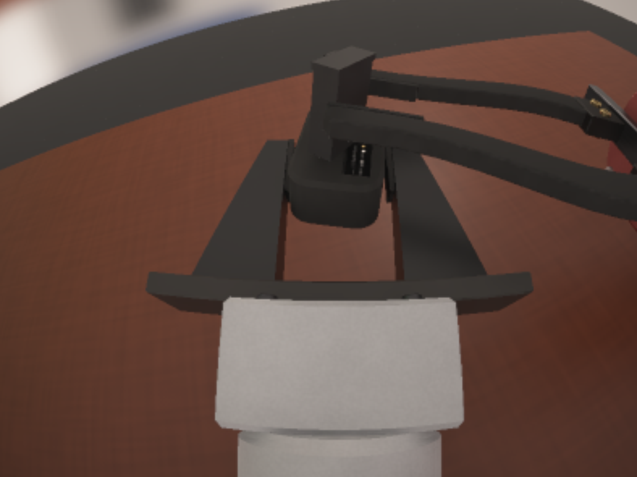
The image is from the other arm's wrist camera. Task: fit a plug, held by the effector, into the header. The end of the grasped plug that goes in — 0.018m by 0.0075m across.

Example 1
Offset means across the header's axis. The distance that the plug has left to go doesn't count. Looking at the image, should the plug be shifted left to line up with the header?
No
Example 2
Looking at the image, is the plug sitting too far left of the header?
Yes
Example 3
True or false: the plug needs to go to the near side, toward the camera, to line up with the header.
True
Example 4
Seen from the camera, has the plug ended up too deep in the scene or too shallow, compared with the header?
Too deep
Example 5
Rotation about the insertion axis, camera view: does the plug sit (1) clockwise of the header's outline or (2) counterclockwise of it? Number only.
1
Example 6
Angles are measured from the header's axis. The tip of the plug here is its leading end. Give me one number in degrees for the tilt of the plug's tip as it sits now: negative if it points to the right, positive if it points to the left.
+3.3°
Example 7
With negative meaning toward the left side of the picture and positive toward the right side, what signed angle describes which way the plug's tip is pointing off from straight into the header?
-3.3°
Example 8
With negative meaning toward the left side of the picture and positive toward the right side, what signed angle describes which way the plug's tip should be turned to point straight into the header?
+3.3°
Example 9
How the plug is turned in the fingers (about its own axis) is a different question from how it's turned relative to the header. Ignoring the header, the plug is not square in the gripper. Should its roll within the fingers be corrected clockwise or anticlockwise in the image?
Anticlockwise
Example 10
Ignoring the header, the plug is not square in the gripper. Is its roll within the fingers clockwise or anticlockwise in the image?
Clockwise
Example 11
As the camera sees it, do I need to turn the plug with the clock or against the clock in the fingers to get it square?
against
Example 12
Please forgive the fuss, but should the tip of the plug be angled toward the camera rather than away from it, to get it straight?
No
